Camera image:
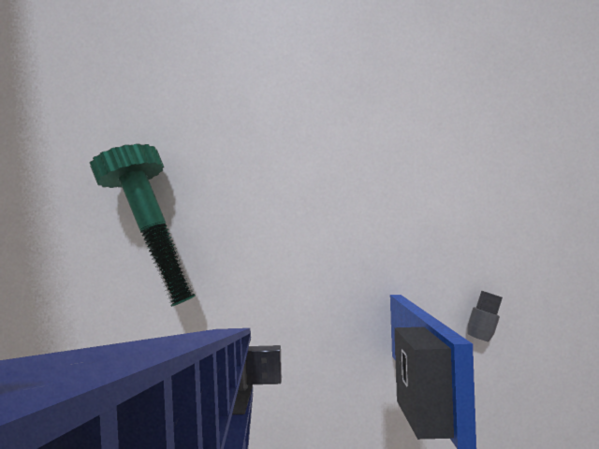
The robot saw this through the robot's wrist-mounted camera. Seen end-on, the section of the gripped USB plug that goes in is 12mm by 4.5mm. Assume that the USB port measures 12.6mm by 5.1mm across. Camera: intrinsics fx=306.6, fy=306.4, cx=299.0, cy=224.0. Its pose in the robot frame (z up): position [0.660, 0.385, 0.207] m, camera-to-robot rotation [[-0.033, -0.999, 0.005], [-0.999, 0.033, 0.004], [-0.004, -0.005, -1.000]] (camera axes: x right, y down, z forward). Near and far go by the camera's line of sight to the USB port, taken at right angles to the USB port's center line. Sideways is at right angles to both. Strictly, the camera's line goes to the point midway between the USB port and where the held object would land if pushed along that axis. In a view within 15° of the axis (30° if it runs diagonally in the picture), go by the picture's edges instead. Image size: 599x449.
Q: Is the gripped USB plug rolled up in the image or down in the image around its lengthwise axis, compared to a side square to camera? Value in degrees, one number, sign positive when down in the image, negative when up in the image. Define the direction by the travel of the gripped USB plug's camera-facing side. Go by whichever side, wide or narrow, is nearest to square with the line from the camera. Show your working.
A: Across its tip, its midline runs from (280, 347) to (281, 381)
Square to the camera, that would run from (281, 346) to (281, 383)
So it's rolled about 26° down in the image
Answer: +26

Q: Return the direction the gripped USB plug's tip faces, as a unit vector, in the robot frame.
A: [0.00, -1.00, 0.00]

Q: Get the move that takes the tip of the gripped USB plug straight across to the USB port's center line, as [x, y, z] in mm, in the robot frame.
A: [-15.9, 0.0, -28.3]

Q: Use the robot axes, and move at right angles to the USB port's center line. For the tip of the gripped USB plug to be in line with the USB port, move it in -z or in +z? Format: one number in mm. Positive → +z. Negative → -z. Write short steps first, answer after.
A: Move down in the image ≈ 2.6 mm, along [-0.91, 0.00, 0.42]
Move away from the camera ≈ 32.4 mm, along [-0.42, 0.00, -0.91]
z: 2.6 × 0.42 + 32.4 × -0.91 = -28.4 mm
Answer: -28.4

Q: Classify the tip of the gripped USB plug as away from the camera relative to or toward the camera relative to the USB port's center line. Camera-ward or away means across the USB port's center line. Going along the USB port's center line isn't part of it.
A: Toward

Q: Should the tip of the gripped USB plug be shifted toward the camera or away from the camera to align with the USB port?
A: Away

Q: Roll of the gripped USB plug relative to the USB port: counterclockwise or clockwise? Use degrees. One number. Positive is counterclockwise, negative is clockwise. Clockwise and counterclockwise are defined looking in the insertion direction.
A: -2

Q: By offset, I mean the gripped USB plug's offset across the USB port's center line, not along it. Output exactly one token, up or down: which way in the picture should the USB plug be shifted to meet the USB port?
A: down

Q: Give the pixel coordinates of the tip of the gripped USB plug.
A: (281, 364)

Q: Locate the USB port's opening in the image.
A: (404, 367)

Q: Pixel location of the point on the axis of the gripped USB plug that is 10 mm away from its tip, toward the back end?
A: (252, 365)

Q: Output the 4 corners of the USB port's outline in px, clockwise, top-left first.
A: (402, 351), (406, 355), (407, 384), (403, 378)

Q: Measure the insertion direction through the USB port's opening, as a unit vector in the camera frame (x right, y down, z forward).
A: [1.00, -0.03, 0.00]

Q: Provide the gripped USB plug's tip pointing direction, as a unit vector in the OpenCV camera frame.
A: [1.00, -0.03, 0.00]

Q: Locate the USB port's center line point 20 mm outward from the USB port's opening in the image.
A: (359, 369)

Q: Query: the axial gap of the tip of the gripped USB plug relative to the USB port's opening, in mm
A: 52.6

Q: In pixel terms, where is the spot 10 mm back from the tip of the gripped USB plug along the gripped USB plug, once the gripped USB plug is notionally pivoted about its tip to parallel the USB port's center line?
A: (252, 365)

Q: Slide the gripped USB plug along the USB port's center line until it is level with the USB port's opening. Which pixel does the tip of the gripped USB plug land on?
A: (430, 359)
